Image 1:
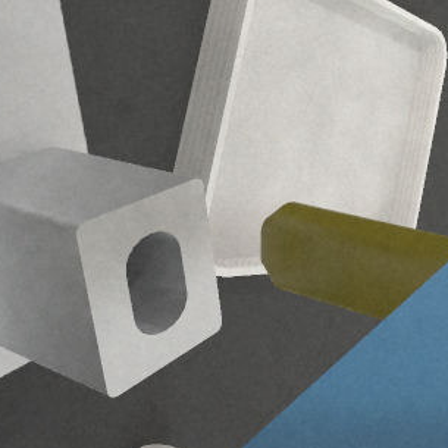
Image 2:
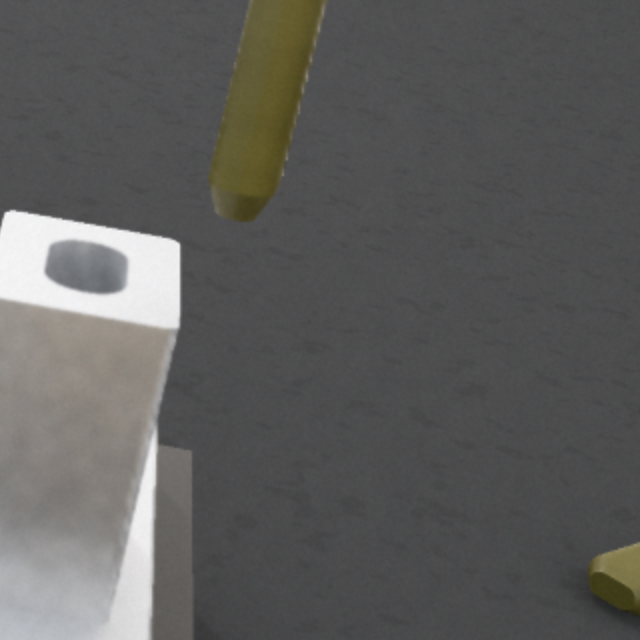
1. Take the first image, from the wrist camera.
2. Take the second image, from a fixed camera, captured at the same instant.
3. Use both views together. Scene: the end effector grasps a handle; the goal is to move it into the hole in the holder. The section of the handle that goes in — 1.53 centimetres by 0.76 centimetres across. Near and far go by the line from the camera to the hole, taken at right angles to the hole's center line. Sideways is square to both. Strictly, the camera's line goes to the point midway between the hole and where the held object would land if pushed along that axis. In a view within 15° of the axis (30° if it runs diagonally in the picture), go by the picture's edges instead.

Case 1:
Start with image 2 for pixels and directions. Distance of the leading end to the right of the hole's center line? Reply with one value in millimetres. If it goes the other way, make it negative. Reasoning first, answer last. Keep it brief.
Leading end at [237, 208], hole at [87, 266]
Gap along the axis ≈ 9.1 mm
Pushed straight in, it lands at [219, 282]
Its miss has a component of 132.9 px right
Scale that way ≈ 8.75 px/mm
Offset = 132.9 / 8.75 = 15.2 mm
Answer: +15.2

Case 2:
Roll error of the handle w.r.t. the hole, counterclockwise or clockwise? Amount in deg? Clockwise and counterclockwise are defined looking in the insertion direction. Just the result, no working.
8° clockwise

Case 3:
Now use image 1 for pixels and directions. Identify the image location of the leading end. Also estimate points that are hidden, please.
[270, 240]

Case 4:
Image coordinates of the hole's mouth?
[158, 283]

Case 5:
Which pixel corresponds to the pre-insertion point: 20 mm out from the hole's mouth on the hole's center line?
[250, 313]

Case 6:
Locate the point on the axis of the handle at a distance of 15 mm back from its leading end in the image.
[339, 258]

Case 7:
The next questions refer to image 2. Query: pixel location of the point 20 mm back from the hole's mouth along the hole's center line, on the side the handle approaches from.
[122, 97]

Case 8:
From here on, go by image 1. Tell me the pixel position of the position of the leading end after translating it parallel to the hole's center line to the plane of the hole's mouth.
[232, 230]

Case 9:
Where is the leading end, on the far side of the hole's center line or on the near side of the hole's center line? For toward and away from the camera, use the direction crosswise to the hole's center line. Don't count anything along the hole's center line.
far side
